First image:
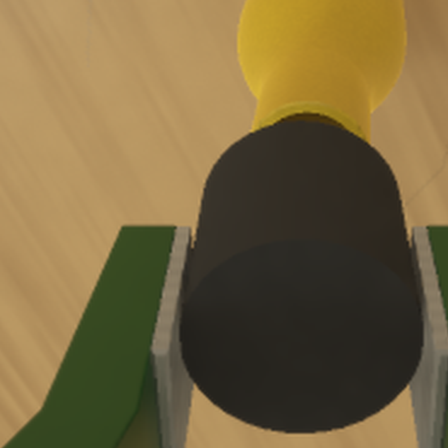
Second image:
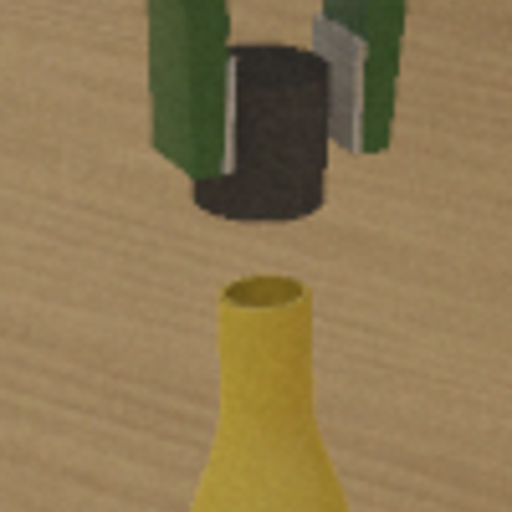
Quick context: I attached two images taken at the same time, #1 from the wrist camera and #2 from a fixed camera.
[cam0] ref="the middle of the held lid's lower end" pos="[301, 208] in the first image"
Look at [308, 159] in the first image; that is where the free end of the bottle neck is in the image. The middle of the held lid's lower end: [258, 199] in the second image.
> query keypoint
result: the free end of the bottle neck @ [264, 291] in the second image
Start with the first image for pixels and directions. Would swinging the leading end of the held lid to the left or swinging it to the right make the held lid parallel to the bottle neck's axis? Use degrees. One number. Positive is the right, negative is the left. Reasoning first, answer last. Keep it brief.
Leading end at [301, 208]
20 mm back along its center line: [301, 319]
If it were straight, that would be at [289, 313]
The difference has a component of 13.1 px to the right
At about 10.86 px/mm, that's 13.1 / 10.86 = 1.2 mm
Its rear end leans asin(1.2 / 20) = 3° that way, so its leading end points to the left
So: 3
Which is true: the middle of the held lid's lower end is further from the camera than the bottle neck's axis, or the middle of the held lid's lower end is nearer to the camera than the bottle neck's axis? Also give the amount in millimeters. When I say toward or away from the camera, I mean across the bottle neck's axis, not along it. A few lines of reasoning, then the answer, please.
The first image: leading end at [301, 208], bottle neck at [308, 159]
The second image: leading end at [258, 199], bottle neck at [264, 291]
Let g be the gap along the axis, d the offset away from the first image's camera, and s the offset to the right in the first image
s ≈ -0.1 mm
In the first image it looks 5.5 mm out along the axis: 0.44 g + 0.9 d = 5.5
In the second image it looks 15.1 mm out along the axis: 0.92 g - 0.36 d + 0.13 s = 15.1
Solving: g = 15.8 mm, d = -1.6 mm
So: Nearer, 1.6 mm
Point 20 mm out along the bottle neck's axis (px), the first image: [298, 240]
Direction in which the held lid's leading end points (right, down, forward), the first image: [0.00, -0.47, 0.88]
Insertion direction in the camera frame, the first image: [0.06, -0.44, 0.90]
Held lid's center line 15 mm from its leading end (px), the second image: [262, 113]
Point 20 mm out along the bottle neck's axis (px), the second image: [261, 177]
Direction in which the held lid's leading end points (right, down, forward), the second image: [-0.06, 0.97, 0.24]
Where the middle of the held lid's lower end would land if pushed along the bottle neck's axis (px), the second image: [260, 288]
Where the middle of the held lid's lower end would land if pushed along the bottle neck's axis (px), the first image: [308, 147]
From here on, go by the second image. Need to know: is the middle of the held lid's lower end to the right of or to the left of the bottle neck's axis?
Left
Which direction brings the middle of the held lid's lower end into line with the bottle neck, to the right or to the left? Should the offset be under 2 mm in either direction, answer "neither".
neither
